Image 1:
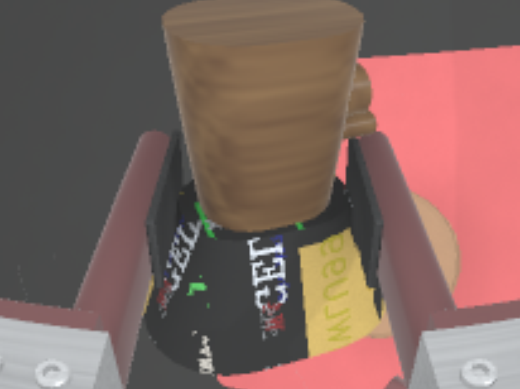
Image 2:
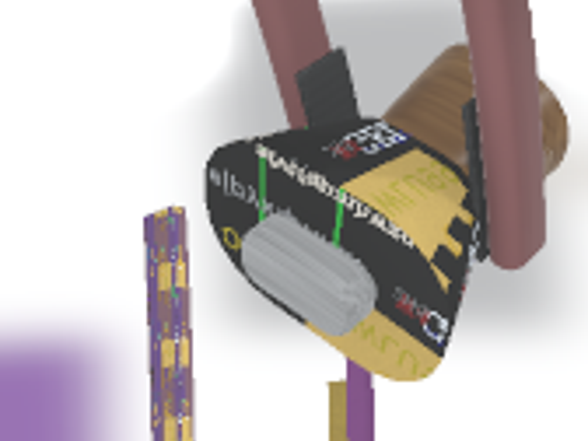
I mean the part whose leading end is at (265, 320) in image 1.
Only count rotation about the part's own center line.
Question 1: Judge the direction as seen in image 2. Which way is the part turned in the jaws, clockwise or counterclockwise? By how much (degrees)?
clockwise, 19°
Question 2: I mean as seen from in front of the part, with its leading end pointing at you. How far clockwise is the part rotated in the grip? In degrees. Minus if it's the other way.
19
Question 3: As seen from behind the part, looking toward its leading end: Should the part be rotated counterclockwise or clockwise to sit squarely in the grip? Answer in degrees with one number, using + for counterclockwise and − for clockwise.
-19
